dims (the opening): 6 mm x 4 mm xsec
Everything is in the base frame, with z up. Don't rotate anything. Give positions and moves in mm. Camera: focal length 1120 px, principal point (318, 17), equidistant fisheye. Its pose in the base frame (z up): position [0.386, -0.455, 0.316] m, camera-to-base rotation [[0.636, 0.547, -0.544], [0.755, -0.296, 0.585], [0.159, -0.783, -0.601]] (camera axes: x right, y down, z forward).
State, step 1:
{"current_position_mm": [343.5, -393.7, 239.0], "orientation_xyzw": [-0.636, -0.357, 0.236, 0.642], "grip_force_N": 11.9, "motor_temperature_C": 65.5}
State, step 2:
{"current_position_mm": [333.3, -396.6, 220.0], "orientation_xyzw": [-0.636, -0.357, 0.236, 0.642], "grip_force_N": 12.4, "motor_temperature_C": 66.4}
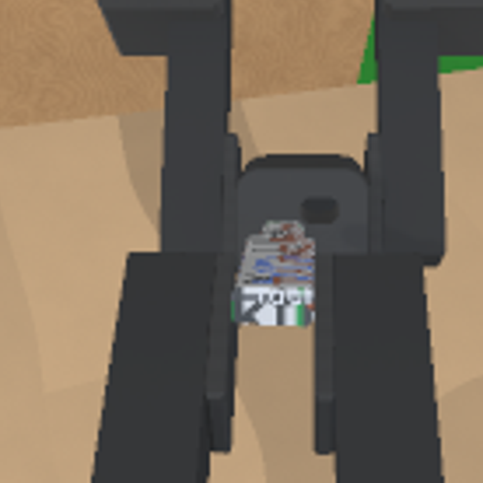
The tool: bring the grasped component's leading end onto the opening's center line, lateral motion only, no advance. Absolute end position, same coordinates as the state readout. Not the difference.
[336.4, -393.0, 220.7]

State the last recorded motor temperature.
66.4 C

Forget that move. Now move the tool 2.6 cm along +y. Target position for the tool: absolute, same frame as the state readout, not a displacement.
[333.3, -370.6, 220.0]

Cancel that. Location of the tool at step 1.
[343.5, -393.7, 239.0]
